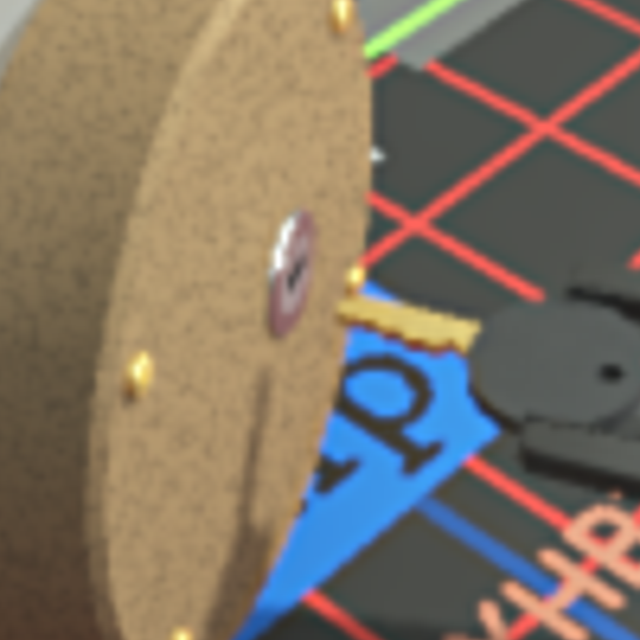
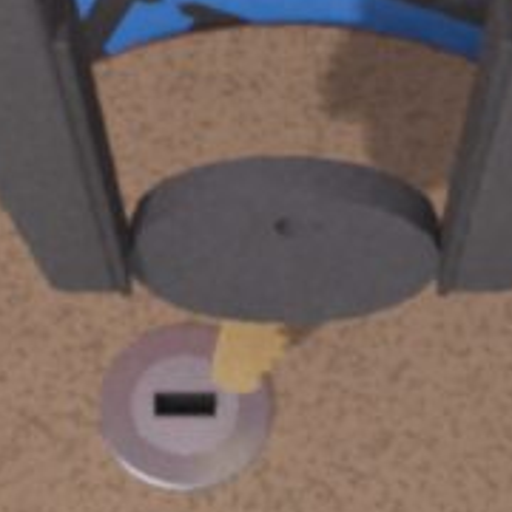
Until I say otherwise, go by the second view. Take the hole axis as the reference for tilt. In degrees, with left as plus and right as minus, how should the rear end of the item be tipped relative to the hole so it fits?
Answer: +6°
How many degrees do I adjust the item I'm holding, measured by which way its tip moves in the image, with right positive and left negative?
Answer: 6°
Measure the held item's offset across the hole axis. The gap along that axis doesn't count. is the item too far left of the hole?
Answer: no
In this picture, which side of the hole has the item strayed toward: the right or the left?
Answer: It has strayed toward the right.
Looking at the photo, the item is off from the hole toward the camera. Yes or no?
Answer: Yes
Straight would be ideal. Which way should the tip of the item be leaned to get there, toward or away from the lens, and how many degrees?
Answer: Toward the lens, 2°
